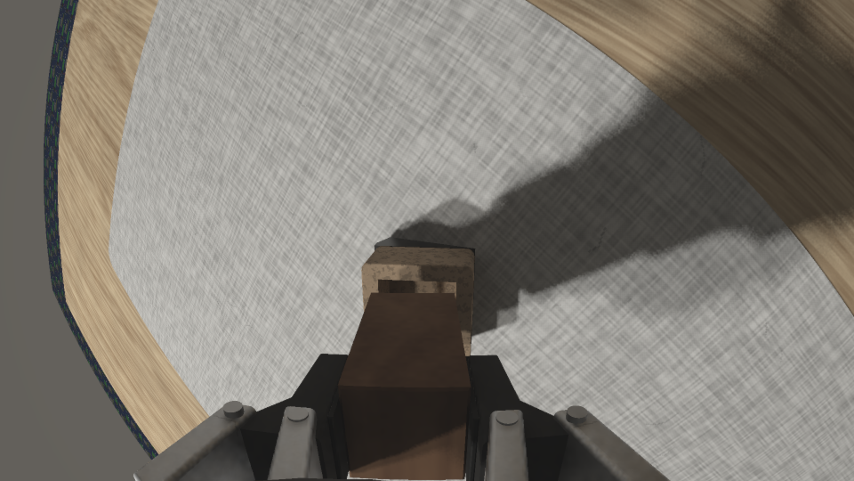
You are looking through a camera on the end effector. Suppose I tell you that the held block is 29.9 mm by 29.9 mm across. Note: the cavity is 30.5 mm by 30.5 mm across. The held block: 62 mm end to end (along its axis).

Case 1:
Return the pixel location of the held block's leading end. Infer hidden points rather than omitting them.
[413, 330]
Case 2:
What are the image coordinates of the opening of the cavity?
[417, 316]
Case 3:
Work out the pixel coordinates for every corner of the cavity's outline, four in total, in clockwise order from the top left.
[377, 279], [456, 282], [454, 352], [381, 347]
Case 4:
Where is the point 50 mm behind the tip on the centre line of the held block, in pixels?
[407, 409]
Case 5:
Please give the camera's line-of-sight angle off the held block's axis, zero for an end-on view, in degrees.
25.5°
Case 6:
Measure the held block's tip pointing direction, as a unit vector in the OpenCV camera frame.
[0.00, -0.23, 0.97]
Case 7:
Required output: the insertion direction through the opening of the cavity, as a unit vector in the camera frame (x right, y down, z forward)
[0.11, -0.26, 0.96]
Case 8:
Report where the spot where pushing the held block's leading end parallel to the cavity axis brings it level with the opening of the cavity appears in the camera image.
[417, 316]
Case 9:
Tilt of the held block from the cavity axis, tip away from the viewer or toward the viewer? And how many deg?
away, 3.7°
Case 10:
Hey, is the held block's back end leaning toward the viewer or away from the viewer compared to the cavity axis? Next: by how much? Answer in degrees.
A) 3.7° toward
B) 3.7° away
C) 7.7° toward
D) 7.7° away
A
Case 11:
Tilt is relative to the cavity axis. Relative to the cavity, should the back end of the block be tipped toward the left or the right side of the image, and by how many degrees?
Toward the left side, 5.7 degrees
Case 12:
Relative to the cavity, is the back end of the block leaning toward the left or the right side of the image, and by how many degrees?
Toward the right side, 5.7 degrees
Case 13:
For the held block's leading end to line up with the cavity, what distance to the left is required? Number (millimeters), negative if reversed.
0.1
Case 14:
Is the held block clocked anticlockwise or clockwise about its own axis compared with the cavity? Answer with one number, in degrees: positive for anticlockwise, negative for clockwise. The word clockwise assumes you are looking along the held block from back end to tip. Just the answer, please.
0.0
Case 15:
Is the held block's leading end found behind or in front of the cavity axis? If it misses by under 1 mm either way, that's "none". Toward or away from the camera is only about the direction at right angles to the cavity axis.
none
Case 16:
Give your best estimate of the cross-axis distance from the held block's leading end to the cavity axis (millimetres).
0.1 mm
